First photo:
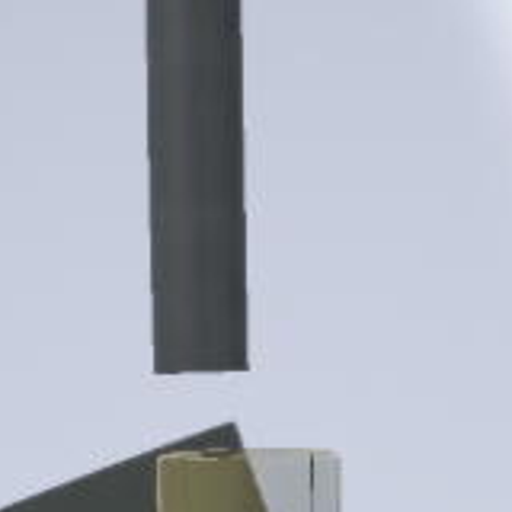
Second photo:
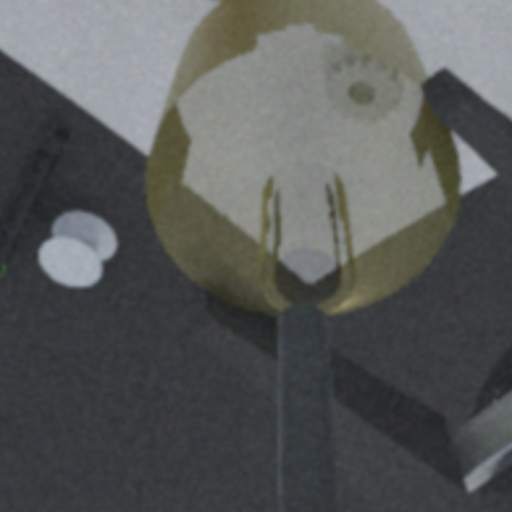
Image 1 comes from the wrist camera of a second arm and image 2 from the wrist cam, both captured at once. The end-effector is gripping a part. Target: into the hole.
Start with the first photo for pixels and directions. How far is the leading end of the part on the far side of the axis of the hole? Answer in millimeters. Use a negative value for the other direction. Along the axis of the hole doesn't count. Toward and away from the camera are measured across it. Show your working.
The first photo: leading end at [201, 372], hole at [248, 452]
The second photo: leading end at [303, 322], hole at [307, 277]
Let g be the gap along the axis, d the offset away from the first photo's camera, and s the offset to the right in the first photo
s ≈ -3.7 mm
In the first photo it looks 6.8 mm out along the axis: 1.0 g + 0.05 d = 6.8
In the second photo it looks -1.0 mm across the axis (right is positive): -0.71 d + 0.71 s = -1.0
Solving: g = 6.9 mm, d = -2.3 mm
=> -2.3
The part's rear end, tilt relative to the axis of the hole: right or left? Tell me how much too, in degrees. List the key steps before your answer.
Leading end at [201, 372]
30 mm back along its center line: [194, 23]
If it were straight, that would be at [195, 24]
The difference has a component of 1.3 px left
At about 12.48 px/mm, that's 1.3 / 12.48 = 0.1 mm
Its rear end leans asin(0.1 / 30) = 0° that way
=> 0°
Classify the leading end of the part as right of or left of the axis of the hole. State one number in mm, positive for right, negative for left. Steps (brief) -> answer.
Leading end at [201, 372], hole at [248, 452]
Gap along the axis ≈ 6.9 mm
Pushed straight in, it lands at [203, 455]
Its miss has a component of 44.8 px left
Scale that way ≈ 12.11 px/mm
Offset = 44.8 / 12.11 = 3.7 mm
=> -3.7
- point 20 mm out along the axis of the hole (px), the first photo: [243, 219]
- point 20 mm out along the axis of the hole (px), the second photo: [310, 345]
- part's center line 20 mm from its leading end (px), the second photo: [306, 398]
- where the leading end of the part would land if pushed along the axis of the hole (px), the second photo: [302, 300]
